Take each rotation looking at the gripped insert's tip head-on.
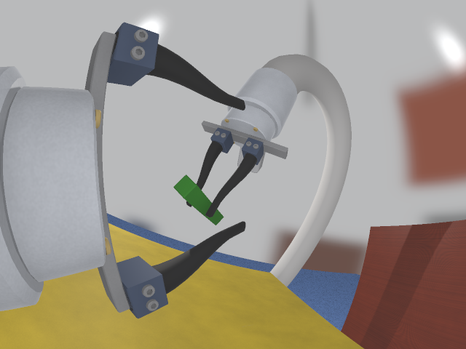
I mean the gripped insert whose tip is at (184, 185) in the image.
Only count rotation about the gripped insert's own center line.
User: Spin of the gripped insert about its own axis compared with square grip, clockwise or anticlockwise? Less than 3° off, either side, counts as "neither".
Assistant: Clockwise
